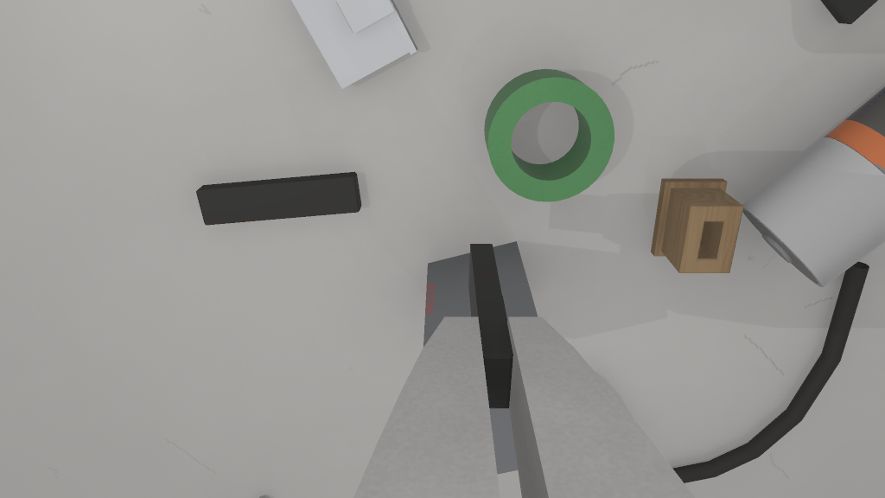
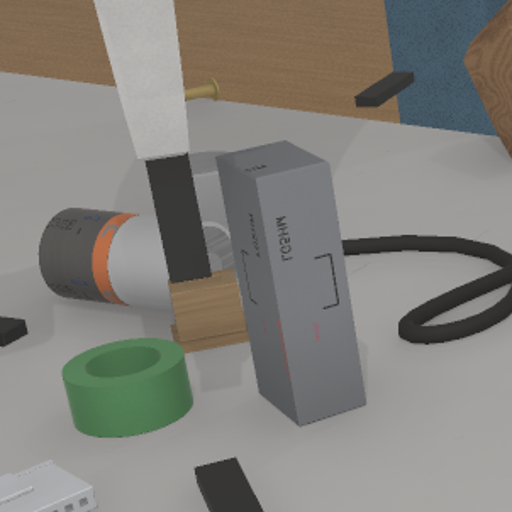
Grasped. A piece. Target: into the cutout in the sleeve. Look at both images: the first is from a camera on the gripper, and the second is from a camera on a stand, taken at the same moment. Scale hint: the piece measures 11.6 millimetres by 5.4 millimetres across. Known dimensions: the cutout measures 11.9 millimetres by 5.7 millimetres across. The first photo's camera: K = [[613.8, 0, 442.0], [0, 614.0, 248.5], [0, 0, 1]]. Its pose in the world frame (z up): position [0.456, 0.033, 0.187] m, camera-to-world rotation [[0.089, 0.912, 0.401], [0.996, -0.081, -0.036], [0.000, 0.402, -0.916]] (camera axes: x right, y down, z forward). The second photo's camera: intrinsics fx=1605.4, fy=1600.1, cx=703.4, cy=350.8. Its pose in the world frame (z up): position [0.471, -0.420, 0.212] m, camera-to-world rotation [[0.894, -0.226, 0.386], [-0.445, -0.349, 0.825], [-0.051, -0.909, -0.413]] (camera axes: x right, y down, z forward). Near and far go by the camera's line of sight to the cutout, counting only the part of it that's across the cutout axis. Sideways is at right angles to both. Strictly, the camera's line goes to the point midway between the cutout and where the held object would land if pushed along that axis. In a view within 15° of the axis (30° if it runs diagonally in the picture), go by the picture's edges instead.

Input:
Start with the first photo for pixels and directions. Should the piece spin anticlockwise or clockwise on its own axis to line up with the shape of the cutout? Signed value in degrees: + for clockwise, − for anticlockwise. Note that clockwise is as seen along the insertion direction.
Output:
-1
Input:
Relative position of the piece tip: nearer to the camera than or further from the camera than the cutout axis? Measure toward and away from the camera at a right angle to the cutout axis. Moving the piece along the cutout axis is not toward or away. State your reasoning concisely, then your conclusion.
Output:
The first photo: tip at (480, 264), cutout at (711, 240)
The second photo: tip at (191, 277), cutout at (202, 280)
Let g be the gap along the axis, d the offset away from the first photo's camera, and s the offset to the right in the first photo
s ≈ -55.6 mm
In the first photo it looks -32.3 mm out along the axis: 0.54 g + 0.81 d + 0.22 s = -32.3
In the second photo it looks 1.3 mm out along the axis: 0.94 g + 0.19 d + 0.28 s = 1.3
Solving: g = 26.5 mm, d = -42.5 mm
So: Nearer
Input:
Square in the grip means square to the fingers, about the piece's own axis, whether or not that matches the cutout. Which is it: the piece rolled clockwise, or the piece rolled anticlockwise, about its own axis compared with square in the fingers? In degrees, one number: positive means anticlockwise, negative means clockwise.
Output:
-1
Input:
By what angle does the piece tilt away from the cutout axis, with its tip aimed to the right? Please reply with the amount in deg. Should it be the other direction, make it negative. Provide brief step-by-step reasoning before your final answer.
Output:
Tip at (480, 264)
50 mm back along its center line: (496, 383)
If it were straight, that would be at (496, 384)
The difference has a component of 0.6 px to the right
At about 5.49 px/mm, that's 0.6 / 5.49 = 0.1 mm
Its back end leans asin(0.1 / 50) = 0° that way
So: 0
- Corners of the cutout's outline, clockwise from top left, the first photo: (705, 222), (724, 222), (717, 259), (698, 259)
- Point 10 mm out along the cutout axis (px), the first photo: (725, 254)
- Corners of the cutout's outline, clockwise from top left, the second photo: (183, 281), (219, 274), (221, 280), (184, 286)
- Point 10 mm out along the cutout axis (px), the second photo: (196, 252)
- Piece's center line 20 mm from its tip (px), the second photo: (177, 212)
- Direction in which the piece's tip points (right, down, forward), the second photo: [0.06, 0.91, 0.41]
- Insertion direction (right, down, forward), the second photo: [0.05, 0.91, 0.41]
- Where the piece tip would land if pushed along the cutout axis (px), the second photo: (207, 361)
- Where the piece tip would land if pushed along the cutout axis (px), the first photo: (475, 225)
